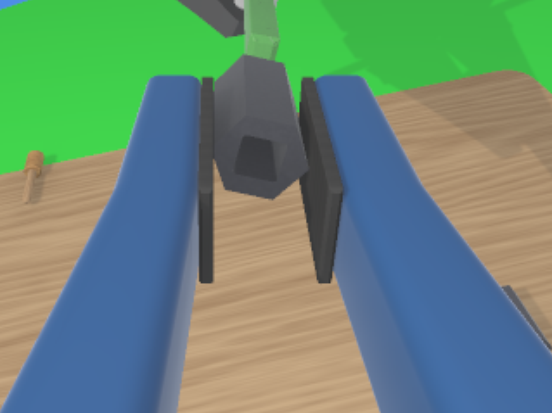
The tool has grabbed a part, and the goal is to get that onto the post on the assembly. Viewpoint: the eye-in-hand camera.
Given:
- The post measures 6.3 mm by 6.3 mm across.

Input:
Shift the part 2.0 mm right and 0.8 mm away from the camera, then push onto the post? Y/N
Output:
No. Tilt the part's back end 3 degrees away from the camera, pivoting on its leading end. Twist it 3 degrees counterclockwise, as seen from its back end. Then make that move, and guide it straight on.

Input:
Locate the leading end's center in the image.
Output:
(254, 89)

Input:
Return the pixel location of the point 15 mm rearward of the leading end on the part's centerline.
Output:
(257, 128)

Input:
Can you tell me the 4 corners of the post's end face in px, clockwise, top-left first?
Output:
(252, 38), (277, 42), (272, 64), (247, 60)

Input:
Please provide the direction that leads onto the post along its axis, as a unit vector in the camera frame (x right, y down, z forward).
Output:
[0.04, -0.44, 0.90]

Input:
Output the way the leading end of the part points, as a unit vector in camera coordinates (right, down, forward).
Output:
[0.03, -0.39, 0.92]

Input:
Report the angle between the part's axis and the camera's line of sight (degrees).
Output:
25

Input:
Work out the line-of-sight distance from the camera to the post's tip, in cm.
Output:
13.2 cm

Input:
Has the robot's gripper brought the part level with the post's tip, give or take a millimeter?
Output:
No

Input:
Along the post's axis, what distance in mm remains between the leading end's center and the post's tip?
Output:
18.5 mm

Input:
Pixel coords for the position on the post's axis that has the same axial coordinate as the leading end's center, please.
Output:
(266, 93)

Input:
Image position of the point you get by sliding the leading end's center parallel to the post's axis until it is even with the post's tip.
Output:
(252, 48)
